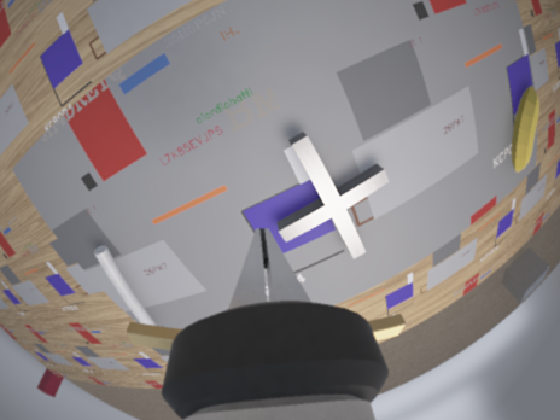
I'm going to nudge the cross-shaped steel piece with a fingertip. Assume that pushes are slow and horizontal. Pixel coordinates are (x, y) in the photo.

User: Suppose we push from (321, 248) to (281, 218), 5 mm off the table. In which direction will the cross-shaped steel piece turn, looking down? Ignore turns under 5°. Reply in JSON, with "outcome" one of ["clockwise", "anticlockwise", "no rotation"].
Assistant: {"outcome": "clockwise"}
